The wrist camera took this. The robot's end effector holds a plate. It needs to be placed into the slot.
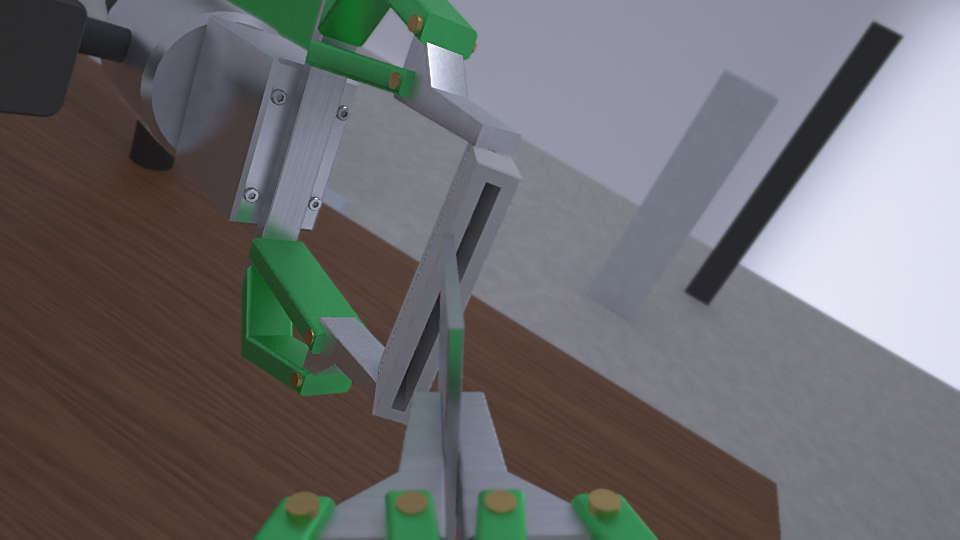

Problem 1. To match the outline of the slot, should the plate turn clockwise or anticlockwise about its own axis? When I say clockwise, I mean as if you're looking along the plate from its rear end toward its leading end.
clockwise
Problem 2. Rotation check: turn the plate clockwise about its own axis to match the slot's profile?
yes
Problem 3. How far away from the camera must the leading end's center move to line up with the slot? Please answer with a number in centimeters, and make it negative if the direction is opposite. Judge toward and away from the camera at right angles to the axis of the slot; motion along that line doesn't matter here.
-0.97
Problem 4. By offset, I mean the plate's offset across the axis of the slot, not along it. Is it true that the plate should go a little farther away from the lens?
No
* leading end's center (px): (444, 358)
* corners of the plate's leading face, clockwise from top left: (441, 233), (453, 233), (445, 466), (435, 466)
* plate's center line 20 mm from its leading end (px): (446, 408)
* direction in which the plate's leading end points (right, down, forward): [-0.07, -0.37, 0.92]
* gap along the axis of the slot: 0.77 cm
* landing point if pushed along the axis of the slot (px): (443, 342)
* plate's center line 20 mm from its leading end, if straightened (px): (446, 408)
